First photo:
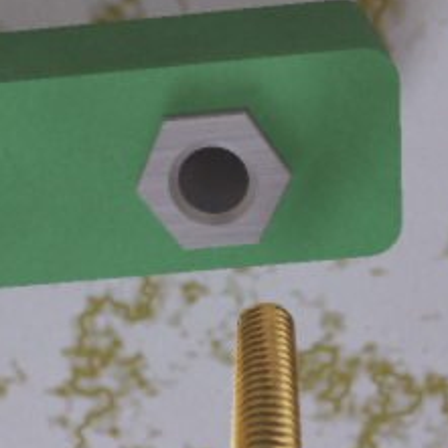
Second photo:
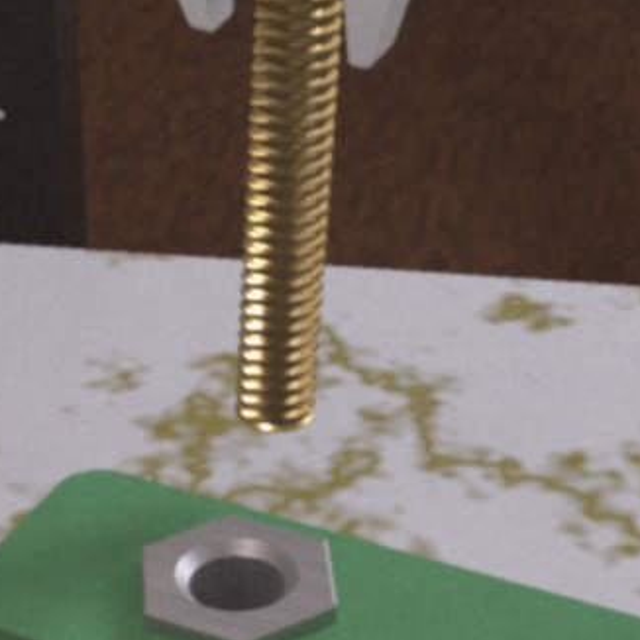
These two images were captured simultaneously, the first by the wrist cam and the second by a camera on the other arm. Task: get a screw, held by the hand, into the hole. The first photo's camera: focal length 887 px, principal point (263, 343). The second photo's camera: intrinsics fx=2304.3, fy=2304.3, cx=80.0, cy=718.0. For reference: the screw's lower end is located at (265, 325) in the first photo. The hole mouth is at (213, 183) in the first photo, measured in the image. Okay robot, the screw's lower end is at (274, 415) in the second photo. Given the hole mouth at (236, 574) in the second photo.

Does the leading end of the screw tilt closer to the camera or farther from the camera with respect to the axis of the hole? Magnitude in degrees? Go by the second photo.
closer, 4°
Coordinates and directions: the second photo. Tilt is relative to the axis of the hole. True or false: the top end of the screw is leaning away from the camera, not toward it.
True
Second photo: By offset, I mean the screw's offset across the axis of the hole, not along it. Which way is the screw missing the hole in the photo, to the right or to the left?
It's missing it to the right.
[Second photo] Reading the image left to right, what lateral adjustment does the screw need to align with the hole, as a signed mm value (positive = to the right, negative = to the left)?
-4 mm
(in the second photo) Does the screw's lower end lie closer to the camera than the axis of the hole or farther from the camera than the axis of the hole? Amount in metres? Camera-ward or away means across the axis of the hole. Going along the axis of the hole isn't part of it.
farther, 0.023 m
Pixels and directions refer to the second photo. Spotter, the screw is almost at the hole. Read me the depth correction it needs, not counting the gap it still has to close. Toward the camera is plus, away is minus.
+23 mm
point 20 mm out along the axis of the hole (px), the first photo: (206, 232)
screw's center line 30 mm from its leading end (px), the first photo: (266, 444)
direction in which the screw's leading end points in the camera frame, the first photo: [0.00, -0.57, 0.82]
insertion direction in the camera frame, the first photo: [0.00, -0.50, 0.86]
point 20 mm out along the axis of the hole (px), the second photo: (237, 429)
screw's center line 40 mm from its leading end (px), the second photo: (293, 101)
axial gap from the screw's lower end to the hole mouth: 0.007 m
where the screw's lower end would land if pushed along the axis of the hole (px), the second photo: (273, 463)
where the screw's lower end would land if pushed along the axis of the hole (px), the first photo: (265, 306)
